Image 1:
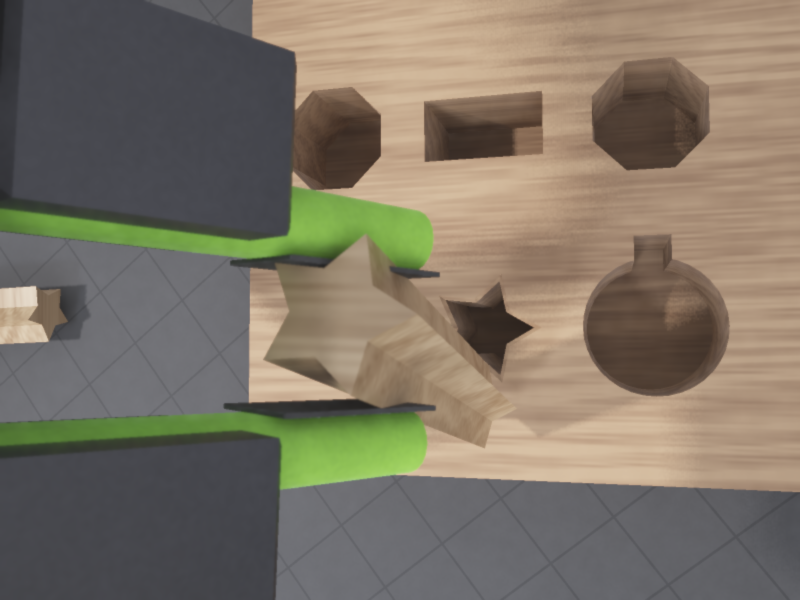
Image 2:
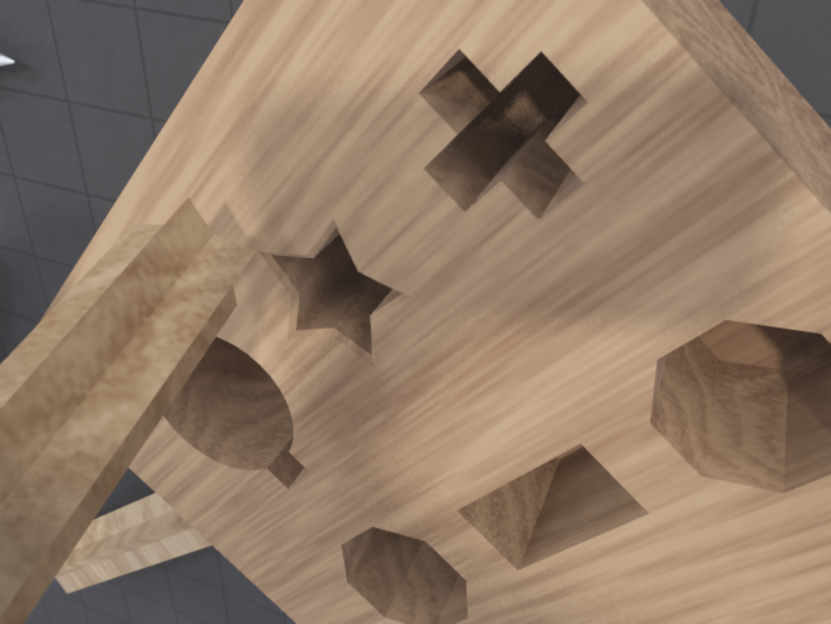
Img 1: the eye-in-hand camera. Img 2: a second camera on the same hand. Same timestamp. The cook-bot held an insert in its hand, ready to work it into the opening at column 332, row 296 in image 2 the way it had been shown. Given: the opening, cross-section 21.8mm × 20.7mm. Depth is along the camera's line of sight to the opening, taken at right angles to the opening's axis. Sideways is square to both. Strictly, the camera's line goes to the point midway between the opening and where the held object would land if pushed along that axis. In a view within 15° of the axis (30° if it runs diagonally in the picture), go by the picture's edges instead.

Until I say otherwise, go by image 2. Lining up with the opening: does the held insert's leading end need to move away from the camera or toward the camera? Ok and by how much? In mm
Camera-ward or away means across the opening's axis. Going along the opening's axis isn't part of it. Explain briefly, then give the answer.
Tip at [195, 254], opening at [332, 296]
Gap along the axis ≈ 13.4 mm
Pushed straight in, it lands at [250, 213]
Its miss has a component of 4.8 px away from the camera
Scale that way ≈ 5.0 px/mm
Offset = 4.8 / 5.0 = 1.0 mm
Answer: Toward, 1.0 mm

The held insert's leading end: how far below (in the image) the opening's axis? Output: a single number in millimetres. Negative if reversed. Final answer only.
-17.0

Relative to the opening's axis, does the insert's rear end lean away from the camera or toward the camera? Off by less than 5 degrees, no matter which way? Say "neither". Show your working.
If it were straight, the insert would be seen about 47° from end-on
It's seen about 47° from end-on
Its rear end leans 47 - 47 = 0°
Answer: neither

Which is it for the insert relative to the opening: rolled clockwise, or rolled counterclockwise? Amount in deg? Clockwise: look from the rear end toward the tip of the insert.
Clockwise, 2 degrees
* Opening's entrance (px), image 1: [484, 328]
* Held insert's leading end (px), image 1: [473, 406]
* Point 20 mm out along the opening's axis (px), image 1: [468, 325]
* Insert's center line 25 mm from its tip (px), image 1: [451, 391]
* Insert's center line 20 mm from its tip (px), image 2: [117, 353]
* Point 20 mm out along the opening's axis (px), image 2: [260, 371]
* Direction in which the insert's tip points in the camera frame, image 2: [0.25, -0.63, 0.74]
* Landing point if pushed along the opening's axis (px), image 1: [484, 401]

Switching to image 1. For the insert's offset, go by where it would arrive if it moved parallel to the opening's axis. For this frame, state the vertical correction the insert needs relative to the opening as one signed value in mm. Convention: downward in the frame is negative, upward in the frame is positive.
+17.0 mm

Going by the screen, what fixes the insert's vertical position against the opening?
Bring it higher
